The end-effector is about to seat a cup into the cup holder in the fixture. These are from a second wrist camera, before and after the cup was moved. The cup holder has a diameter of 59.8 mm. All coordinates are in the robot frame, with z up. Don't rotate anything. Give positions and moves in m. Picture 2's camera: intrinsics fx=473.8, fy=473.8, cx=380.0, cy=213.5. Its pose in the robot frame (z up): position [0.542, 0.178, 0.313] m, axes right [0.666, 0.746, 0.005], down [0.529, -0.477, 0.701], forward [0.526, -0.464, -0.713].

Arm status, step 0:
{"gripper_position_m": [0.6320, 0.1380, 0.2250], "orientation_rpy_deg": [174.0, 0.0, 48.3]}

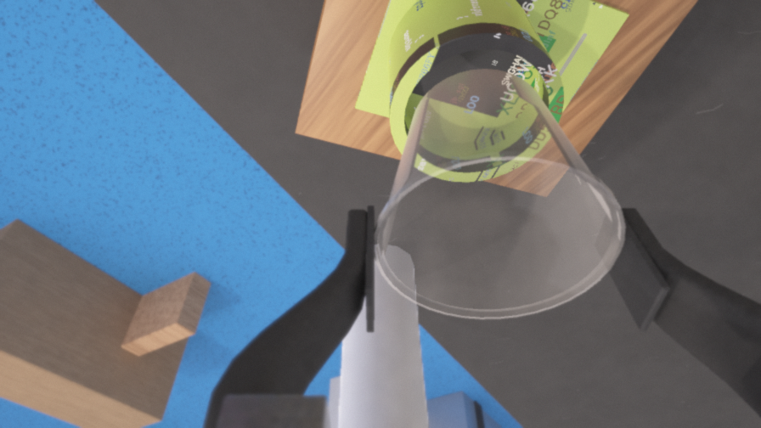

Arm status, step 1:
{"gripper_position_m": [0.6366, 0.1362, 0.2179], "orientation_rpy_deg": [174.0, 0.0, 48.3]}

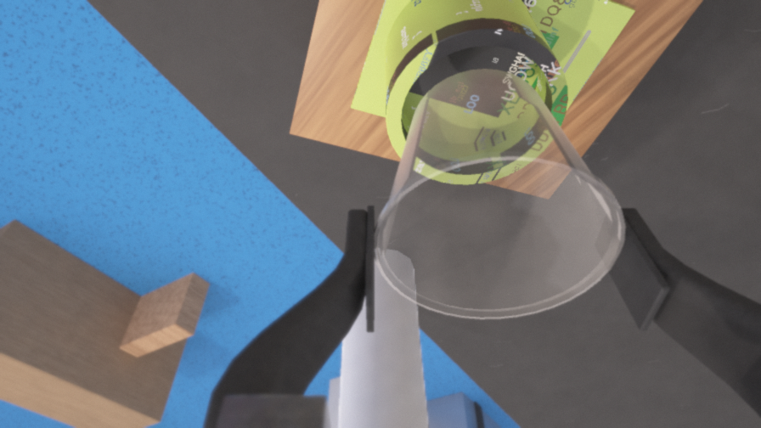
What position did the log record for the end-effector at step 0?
[0.6320, 0.1380, 0.2250]
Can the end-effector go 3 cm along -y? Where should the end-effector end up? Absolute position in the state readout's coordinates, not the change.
[0.6366, 0.1062, 0.2179]
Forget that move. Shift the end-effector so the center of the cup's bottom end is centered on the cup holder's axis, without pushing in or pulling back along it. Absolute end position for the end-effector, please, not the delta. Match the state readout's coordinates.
[0.6446, 0.1336, 0.2179]
